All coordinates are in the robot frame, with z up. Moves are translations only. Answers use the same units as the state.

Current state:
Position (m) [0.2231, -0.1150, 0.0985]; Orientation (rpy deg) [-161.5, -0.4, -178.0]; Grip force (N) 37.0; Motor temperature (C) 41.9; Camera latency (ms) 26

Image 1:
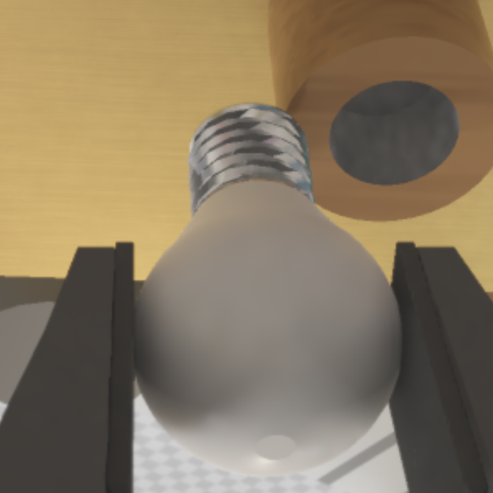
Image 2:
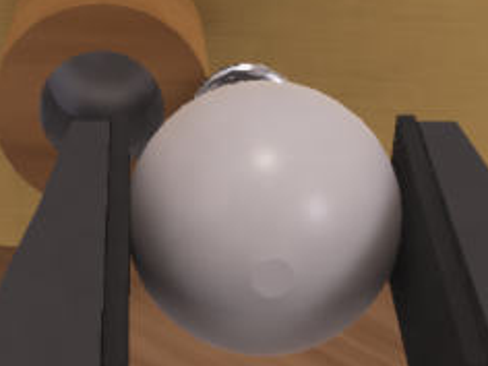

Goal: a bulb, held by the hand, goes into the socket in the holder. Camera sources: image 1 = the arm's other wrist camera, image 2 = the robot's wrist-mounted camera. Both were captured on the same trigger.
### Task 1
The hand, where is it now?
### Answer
[0.2231, -0.1150, 0.0985]
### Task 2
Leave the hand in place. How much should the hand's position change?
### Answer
[0.0000, 0.0000, 0.0000]
